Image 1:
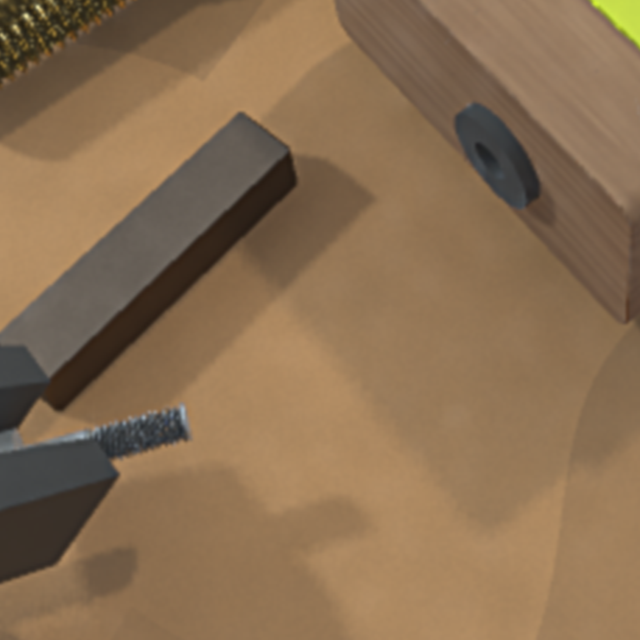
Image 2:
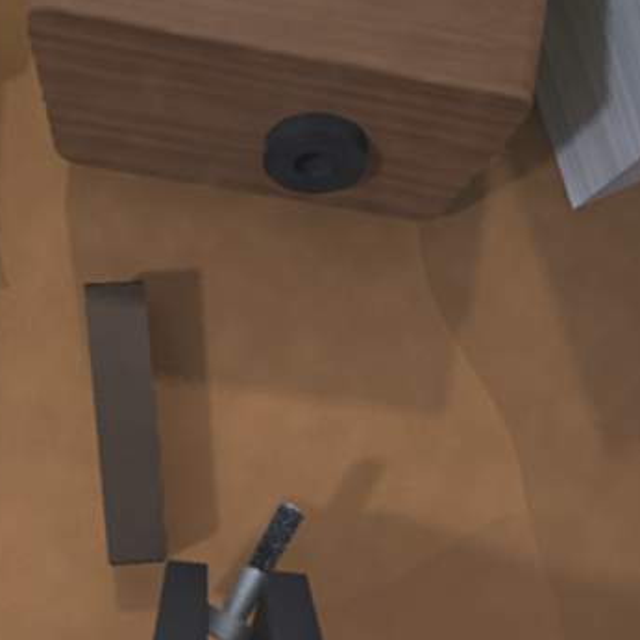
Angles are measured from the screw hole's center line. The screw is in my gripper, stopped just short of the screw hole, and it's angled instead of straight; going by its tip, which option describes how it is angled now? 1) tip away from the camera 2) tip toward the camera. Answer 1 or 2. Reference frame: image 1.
2
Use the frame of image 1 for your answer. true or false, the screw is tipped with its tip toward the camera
true
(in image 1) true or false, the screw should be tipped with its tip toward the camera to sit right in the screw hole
false
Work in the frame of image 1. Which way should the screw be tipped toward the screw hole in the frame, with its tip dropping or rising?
rising
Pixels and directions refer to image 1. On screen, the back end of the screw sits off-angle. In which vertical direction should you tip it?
Down
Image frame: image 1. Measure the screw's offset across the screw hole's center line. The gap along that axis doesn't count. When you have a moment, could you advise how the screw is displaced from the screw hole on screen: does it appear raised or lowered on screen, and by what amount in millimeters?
Lowered, 5.3 mm
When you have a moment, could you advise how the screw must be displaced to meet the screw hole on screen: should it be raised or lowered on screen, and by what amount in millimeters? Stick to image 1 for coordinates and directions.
Raised, 5.3 mm
